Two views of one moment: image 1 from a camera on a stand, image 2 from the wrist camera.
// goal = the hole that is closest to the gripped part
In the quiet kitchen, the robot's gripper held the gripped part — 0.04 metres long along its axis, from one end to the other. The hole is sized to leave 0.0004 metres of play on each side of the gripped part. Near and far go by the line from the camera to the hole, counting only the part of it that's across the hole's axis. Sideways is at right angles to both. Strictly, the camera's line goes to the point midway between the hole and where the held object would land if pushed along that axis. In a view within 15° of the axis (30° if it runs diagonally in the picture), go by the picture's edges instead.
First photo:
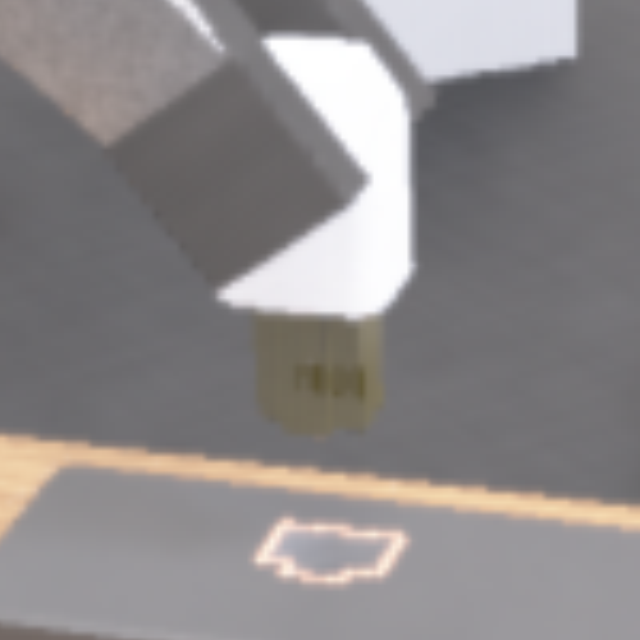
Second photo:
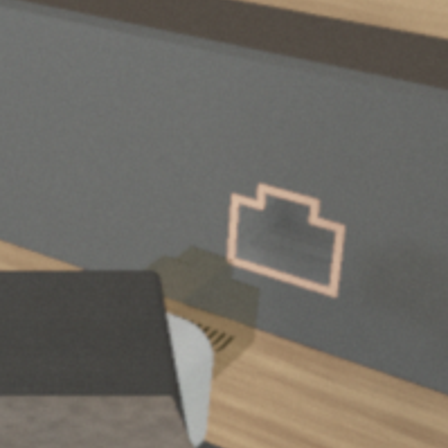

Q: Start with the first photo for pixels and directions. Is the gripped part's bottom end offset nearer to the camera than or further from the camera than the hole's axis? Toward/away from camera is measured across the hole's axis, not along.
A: nearer
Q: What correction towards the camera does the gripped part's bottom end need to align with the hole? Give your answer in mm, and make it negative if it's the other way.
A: -1.0
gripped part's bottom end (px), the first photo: [321, 413]
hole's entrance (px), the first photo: [331, 549]
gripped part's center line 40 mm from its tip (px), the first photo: [302, 62]
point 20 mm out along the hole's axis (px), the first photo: [322, 383]
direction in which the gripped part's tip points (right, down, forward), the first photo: [0.09, 0.89, 0.45]
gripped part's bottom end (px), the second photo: [209, 297]
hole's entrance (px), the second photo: [283, 244]
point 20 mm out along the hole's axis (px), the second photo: [194, 317]
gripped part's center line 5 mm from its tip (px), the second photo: [185, 317]
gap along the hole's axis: 17.0 mm
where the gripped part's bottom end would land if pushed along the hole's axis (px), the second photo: [284, 236]
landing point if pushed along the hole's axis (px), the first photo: [328, 553]
